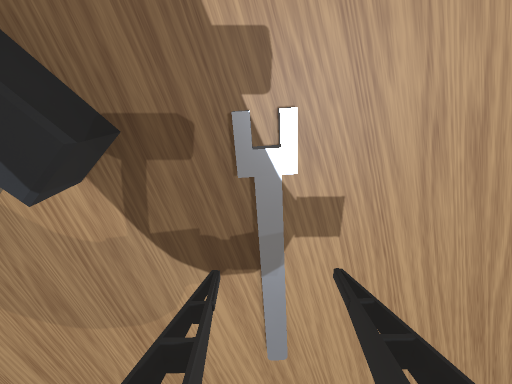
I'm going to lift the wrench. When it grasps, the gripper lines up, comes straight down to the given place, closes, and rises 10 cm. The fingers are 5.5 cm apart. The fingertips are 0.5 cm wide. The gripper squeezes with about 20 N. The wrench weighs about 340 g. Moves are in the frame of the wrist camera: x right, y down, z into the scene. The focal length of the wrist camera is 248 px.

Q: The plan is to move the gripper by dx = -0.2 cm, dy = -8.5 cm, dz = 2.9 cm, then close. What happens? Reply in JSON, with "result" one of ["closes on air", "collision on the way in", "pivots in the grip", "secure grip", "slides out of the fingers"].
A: {"result": "pivots in the grip"}
